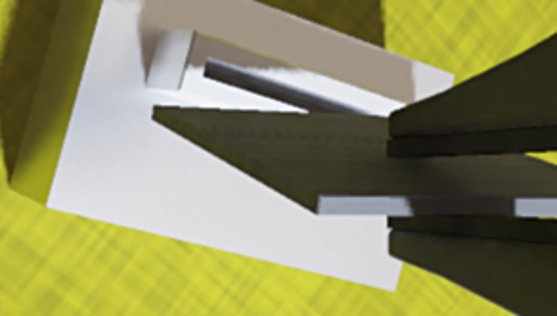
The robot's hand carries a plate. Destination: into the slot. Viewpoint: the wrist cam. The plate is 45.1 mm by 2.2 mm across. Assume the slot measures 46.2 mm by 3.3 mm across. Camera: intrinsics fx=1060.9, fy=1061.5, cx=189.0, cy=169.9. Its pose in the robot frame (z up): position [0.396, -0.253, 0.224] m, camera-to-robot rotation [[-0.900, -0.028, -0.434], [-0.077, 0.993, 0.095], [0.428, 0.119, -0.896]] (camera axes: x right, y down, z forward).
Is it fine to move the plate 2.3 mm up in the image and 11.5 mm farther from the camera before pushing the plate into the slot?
No. Tilt the plate's rear end 8° up in the image, pivoting on its leading end. Turn it 13° clockwise, as seen from its rear end. Then make that move, and guide it straight in.
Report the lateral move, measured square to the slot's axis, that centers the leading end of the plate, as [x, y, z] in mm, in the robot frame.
[-11.6, -1.6, 0.0]
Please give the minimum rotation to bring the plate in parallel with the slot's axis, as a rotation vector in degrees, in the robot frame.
[8, -2, 0]
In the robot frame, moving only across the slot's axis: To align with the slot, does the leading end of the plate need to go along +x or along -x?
-x
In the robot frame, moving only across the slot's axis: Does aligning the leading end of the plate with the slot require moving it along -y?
yes
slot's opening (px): (328, 107)
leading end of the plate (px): (293, 118)
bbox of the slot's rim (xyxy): [201, 56, 441, 153]
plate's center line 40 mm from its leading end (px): (459, 189)
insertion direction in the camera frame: [-0.43, -0.12, 0.90]
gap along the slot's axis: 8.7 mm
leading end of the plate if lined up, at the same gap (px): (360, 111)
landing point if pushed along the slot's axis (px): (264, 114)
